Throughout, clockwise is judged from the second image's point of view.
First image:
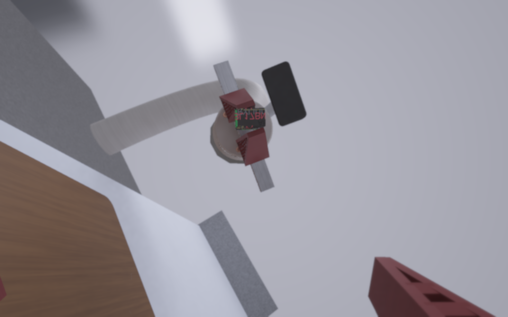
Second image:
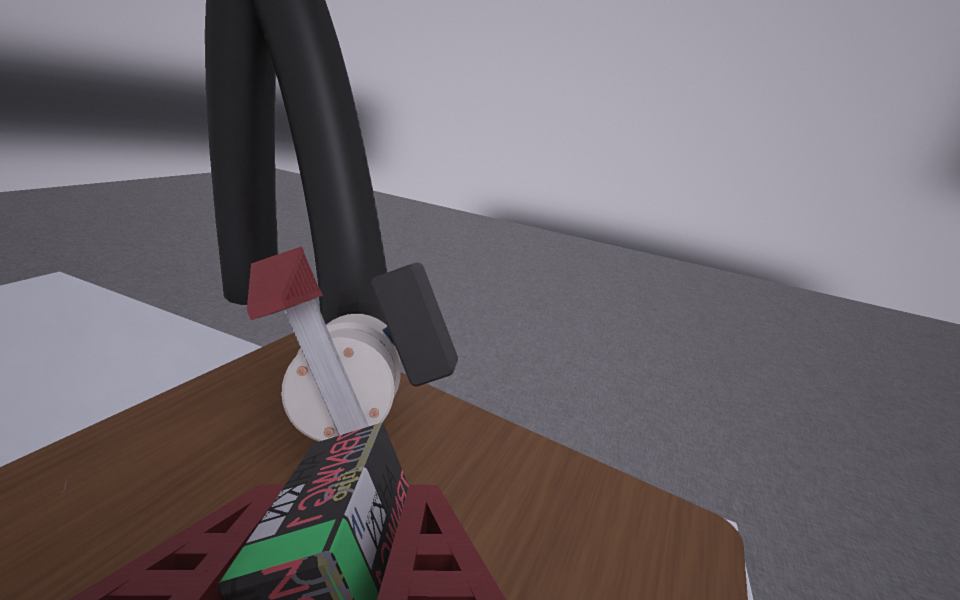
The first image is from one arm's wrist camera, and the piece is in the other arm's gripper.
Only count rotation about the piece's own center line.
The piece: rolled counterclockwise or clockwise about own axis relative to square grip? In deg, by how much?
Counterclockwise, 18 degrees
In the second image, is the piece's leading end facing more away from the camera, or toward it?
Away
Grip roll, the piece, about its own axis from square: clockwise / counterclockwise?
Counterclockwise
